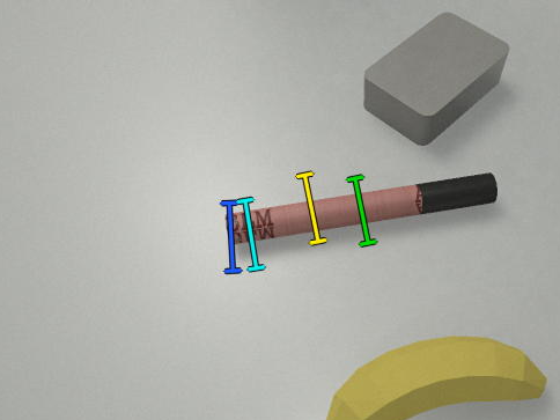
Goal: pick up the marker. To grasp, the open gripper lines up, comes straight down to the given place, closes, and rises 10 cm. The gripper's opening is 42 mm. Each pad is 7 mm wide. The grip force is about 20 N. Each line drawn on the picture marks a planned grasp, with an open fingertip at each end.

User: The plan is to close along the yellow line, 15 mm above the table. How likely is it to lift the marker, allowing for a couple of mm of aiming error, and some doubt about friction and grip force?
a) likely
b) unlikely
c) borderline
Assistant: b
